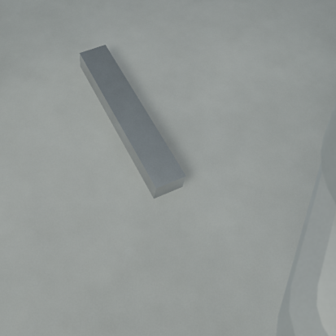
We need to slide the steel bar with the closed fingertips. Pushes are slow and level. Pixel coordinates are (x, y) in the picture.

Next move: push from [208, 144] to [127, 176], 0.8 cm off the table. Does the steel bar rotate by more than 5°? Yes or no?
Yes
